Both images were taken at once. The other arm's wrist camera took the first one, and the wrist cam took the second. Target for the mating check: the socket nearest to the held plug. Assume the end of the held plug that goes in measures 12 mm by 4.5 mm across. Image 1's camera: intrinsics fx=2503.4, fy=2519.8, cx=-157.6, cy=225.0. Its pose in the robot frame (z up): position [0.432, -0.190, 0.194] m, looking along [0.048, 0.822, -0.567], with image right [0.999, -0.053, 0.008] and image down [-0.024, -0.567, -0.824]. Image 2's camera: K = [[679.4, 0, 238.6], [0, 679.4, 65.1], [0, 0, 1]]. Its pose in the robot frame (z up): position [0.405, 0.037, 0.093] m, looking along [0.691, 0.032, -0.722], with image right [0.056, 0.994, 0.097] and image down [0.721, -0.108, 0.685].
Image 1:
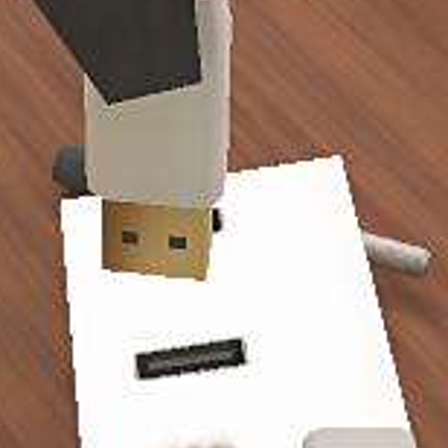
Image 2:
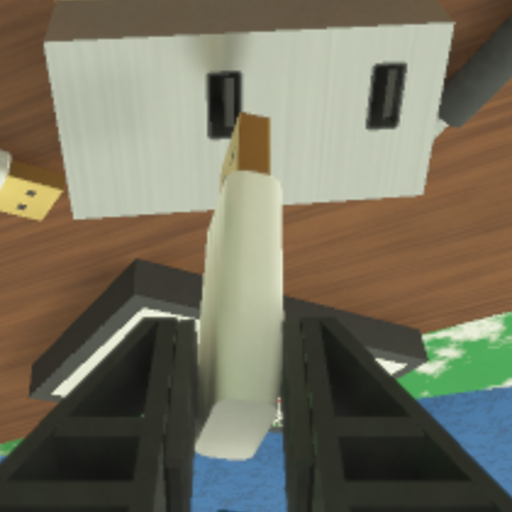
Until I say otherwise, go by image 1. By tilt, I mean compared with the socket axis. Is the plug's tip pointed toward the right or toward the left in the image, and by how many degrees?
Toward the left, 7°
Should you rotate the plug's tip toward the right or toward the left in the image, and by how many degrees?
Toward the right, 7°
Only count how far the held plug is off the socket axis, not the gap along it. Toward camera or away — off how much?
2.0 mm away from the camera.
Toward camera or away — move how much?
2.0 mm toward the camera.
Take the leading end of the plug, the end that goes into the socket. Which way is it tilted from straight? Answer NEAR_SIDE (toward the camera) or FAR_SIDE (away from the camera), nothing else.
FAR_SIDE
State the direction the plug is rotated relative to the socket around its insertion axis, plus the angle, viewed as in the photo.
clockwise, 13°
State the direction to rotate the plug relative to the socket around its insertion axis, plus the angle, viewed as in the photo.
counterclockwise, 13°
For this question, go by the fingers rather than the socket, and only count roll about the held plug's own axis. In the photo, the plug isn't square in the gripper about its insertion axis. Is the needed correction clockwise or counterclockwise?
Counterclockwise
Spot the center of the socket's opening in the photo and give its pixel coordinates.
(190, 359)
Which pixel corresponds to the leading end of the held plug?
(156, 264)
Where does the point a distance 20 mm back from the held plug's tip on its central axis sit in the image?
(156, 128)
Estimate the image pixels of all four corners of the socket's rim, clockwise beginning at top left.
(135, 354), (241, 338), (245, 364), (138, 380)
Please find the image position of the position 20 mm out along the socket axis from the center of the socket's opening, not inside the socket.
(166, 218)
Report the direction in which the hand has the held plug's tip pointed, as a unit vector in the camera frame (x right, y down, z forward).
[0.08, 0.74, 0.67]
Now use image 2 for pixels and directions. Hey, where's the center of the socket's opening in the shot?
(224, 106)
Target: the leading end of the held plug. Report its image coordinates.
(245, 143)
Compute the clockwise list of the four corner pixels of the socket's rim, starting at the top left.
(208, 74), (239, 72), (239, 135), (210, 137)
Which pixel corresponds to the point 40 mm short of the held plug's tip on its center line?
(234, 428)
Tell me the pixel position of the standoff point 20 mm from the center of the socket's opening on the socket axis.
(236, 187)
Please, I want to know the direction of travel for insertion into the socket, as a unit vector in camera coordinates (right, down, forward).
[-0.10, -0.51, 0.85]
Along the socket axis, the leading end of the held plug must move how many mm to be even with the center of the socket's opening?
12.7 mm
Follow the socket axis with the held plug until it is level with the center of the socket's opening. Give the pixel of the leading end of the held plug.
(236, 95)
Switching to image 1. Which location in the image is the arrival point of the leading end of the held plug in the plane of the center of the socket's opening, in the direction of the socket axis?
(171, 351)
